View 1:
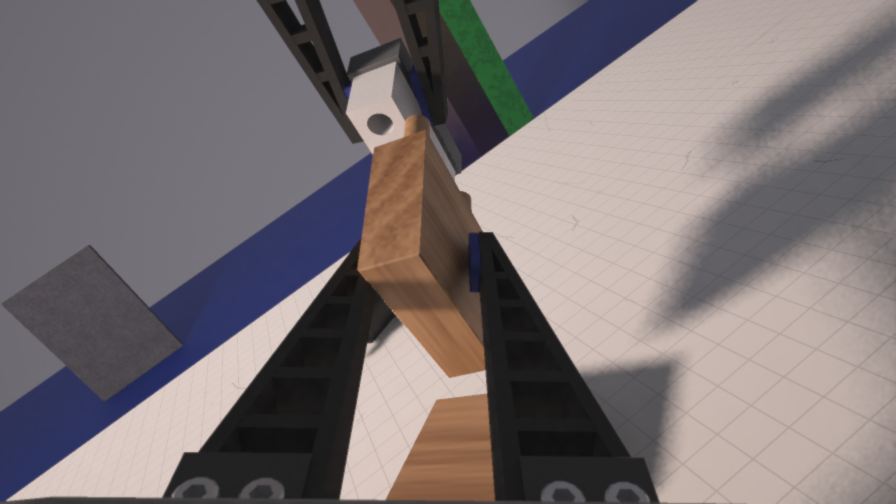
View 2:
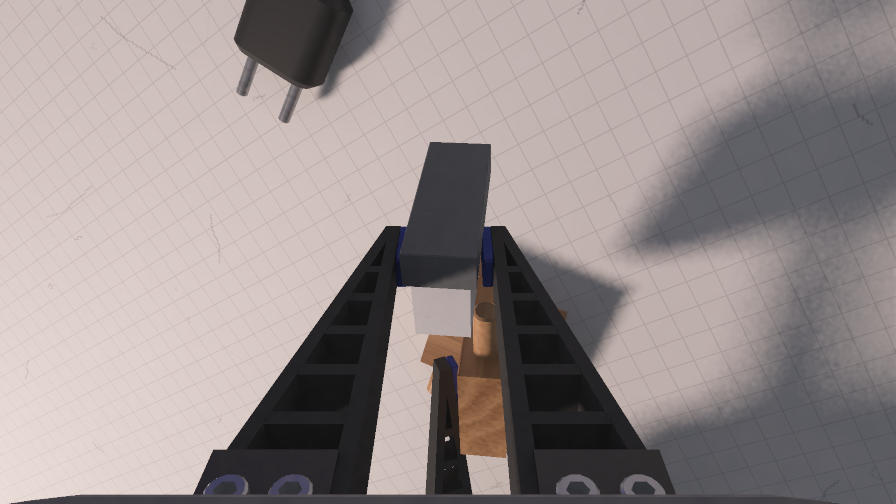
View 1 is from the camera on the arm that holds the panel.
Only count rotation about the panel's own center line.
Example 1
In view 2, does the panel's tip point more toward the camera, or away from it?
toward
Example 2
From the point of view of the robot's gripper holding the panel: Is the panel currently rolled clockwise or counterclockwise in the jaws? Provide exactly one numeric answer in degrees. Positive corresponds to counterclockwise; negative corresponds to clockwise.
24
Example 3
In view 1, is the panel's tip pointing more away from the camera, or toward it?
away
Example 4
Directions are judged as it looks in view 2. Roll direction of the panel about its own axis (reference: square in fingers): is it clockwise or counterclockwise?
clockwise
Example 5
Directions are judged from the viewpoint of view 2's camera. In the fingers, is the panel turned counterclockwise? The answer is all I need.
no
